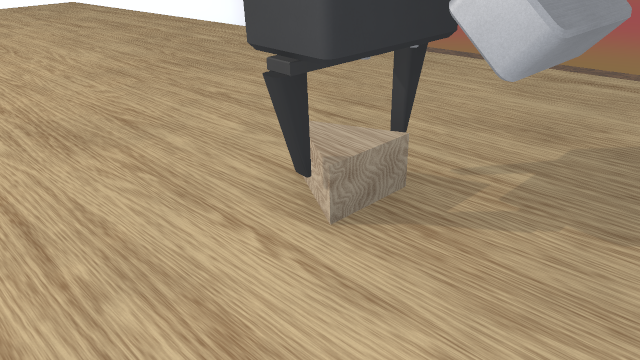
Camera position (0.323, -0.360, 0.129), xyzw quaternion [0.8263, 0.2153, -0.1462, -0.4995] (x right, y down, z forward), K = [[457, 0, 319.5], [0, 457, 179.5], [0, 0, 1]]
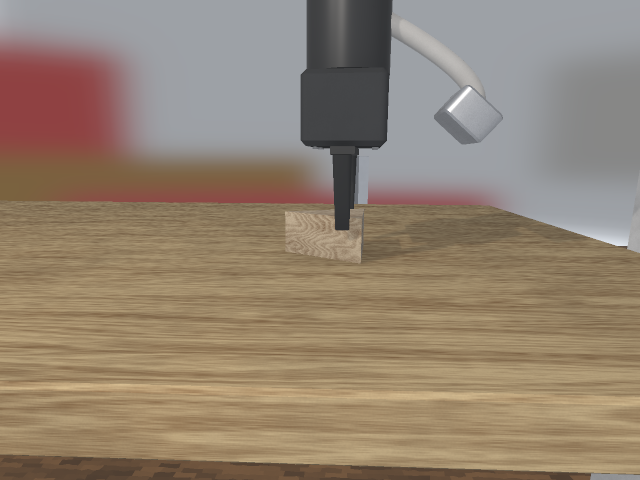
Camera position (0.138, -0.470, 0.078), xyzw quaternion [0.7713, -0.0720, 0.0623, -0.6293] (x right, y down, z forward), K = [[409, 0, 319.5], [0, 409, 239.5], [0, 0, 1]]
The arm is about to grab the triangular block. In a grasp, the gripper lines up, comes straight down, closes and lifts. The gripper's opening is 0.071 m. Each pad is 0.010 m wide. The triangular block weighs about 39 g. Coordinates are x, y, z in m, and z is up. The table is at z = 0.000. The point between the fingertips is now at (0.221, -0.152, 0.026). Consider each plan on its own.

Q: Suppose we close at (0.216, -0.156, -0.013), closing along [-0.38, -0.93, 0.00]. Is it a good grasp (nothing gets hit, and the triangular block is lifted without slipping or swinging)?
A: No.

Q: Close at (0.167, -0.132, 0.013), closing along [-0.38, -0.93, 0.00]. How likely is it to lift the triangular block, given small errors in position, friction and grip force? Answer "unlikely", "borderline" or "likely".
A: unlikely

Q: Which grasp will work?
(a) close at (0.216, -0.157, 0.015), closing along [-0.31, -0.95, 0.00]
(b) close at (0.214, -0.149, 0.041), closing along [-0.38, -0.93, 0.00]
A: (a)

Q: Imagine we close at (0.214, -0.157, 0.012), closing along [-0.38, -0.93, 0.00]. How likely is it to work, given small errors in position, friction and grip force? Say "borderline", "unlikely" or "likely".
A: likely

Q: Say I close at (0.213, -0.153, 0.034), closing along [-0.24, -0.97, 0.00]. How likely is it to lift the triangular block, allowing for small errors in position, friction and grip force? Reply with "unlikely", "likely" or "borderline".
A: borderline
